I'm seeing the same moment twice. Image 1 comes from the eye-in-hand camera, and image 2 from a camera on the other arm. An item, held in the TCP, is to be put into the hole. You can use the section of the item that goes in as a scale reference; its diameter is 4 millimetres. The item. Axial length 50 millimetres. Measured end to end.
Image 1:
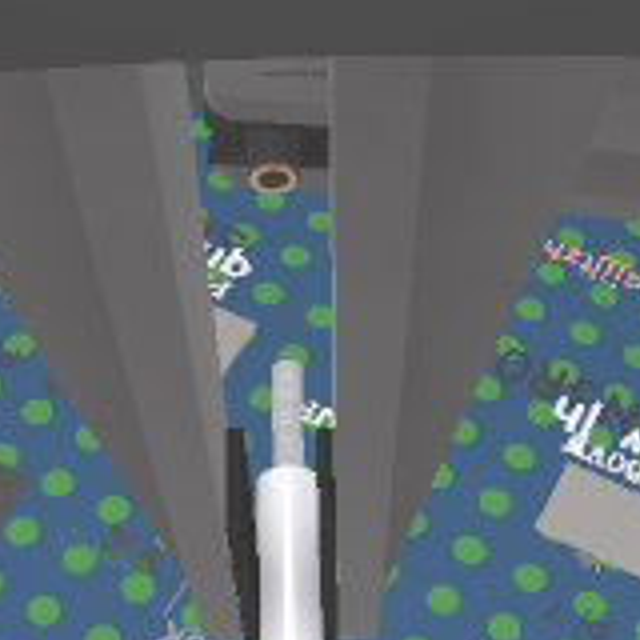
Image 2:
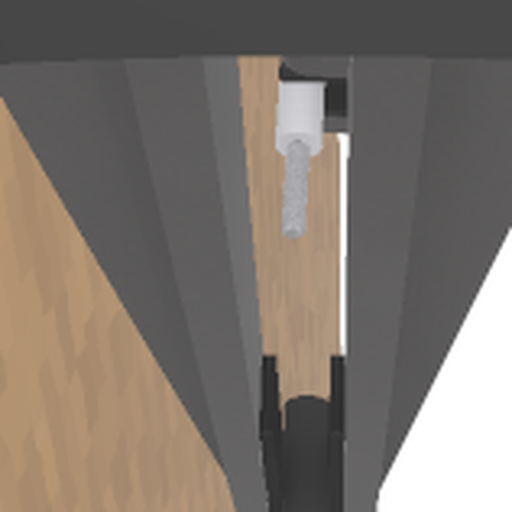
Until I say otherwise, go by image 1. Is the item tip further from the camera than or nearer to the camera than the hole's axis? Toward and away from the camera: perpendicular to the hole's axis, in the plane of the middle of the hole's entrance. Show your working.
Image 1: leading end at (287, 364), hole at (273, 179)
Image 2: leading end at (293, 234), hole at (307, 403)
Let g be the gap along the axis, d the offset away from image 1's camera, and s the offset to the right in image 1
s ≈ 1.6 mm
In image 1 it looks 25.4 mm out along the axis: 0.8 g + 0.6 d = 25.4
In image 2 it looks -2.9 mm across the axis (right is positive): -1.0 d - 0.05 s = -2.9
Solving: g = 29.6 mm, d = 2.8 mm
So: further
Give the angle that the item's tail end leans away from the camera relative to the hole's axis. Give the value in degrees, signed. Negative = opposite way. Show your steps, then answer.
If it were straight, the item would be seen about 60° from end-on
It's seen about 58° from end-on
Its tail end leans 60 - 58 = 2° nearer to the camera, so its leading end points further from the camera
So: -2
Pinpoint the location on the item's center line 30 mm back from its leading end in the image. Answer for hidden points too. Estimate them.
(289, 563)
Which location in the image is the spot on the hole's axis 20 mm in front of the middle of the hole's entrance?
(274, 293)
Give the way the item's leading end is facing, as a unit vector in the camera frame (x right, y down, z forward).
[-0.03, -0.92, 0.40]
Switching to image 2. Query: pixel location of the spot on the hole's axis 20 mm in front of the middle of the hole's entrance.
(309, 290)
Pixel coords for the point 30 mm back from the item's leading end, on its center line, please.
(301, 91)
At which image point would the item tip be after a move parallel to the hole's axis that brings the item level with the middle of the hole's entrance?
(289, 400)
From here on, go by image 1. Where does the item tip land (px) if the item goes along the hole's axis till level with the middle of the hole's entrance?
(284, 190)
